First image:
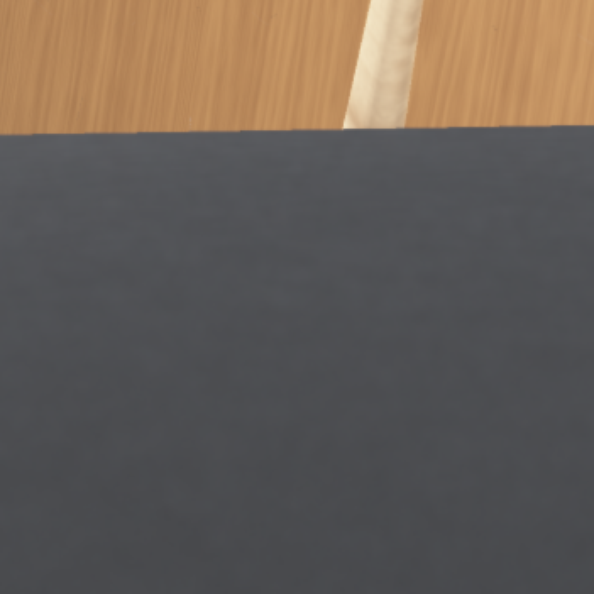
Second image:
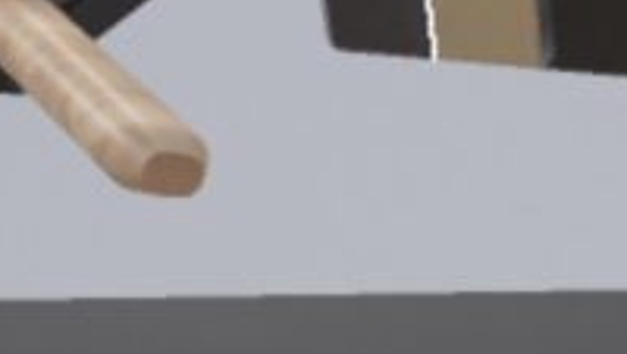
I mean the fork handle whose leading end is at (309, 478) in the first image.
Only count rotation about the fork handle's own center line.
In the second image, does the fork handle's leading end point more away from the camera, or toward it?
toward
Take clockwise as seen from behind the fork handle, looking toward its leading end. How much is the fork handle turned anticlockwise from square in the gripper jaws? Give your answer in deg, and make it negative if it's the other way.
27
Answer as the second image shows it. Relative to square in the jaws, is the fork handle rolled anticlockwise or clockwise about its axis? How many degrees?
27 degrees clockwise
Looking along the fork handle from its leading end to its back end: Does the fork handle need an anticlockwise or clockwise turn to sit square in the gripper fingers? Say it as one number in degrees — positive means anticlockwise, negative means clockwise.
27
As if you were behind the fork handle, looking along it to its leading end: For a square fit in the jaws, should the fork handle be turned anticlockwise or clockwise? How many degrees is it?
27 degrees clockwise
